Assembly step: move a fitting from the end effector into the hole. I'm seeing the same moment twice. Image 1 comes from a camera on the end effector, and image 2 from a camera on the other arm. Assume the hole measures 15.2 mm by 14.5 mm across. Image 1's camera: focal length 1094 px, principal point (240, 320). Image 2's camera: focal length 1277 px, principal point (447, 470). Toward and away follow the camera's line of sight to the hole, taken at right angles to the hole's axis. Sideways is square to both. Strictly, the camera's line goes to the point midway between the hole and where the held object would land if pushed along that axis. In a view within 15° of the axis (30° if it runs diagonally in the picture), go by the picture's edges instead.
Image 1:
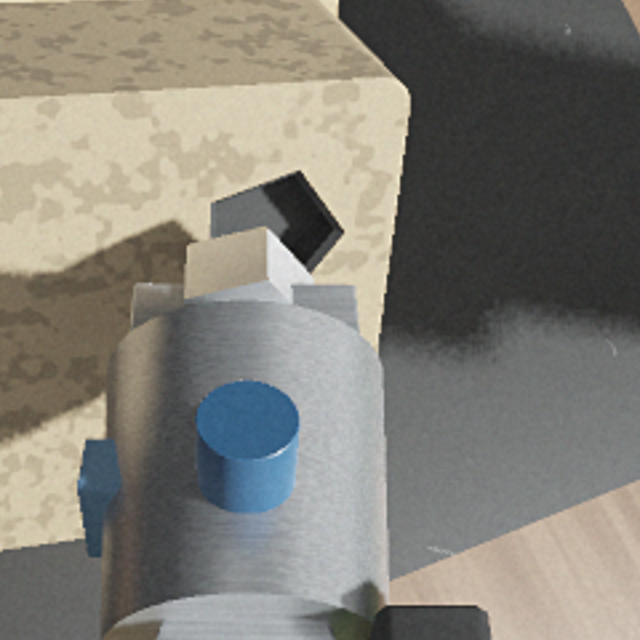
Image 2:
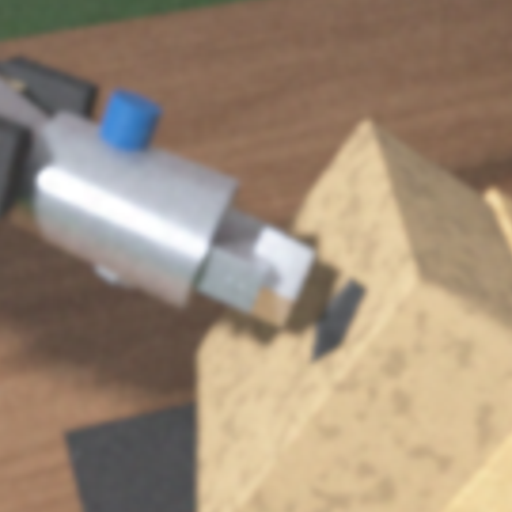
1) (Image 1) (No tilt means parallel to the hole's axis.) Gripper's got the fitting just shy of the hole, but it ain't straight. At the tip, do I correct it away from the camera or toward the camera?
Away
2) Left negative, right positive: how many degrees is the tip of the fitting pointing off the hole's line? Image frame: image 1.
17°
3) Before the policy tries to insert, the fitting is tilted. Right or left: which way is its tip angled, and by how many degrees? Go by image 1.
Right, 17 degrees
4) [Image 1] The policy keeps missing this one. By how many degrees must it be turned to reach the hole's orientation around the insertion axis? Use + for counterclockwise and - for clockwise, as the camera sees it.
-3°
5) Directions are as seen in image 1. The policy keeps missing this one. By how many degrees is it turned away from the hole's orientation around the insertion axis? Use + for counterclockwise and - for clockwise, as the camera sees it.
3°
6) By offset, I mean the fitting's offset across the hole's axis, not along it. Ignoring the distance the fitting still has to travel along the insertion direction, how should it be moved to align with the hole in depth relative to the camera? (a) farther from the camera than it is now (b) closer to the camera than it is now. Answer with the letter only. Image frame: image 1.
a
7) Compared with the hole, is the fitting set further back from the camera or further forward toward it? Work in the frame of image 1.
Further forward
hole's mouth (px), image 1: (271, 238)
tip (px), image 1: (244, 273)
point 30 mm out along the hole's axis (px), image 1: (357, 393)
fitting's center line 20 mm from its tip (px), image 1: (244, 413)
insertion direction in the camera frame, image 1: [-0.25, -0.54, 0.80]
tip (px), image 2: (299, 285)
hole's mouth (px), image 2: (336, 320)
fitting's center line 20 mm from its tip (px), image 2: (187, 234)
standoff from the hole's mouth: 6.9 mm
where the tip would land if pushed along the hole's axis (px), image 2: (334, 305)
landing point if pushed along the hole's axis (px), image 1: (229, 242)
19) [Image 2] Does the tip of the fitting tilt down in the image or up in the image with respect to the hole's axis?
up
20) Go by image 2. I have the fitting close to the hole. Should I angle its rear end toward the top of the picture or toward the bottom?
Top
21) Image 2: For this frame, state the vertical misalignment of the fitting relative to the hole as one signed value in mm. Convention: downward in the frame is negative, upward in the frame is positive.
+1.9 mm
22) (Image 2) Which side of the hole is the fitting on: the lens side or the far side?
the far side
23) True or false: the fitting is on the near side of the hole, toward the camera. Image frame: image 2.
False
